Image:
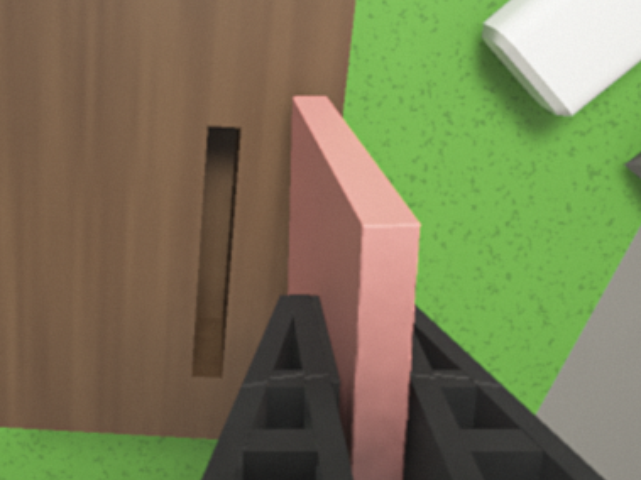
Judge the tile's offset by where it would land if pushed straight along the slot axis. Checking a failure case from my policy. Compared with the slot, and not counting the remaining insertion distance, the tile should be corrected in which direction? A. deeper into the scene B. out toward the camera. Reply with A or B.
A
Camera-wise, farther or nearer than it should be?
Nearer
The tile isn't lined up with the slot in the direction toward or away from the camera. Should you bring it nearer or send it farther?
Farther
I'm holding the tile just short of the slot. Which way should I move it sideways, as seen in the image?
Left.
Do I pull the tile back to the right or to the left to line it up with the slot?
left
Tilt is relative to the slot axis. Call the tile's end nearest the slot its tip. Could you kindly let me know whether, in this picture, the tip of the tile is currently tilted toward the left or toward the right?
The tip is tilted toward the left.
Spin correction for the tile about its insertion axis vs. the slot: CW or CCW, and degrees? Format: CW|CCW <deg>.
CW 4
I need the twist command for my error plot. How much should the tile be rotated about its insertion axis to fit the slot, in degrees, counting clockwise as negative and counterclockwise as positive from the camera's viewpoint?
-4°
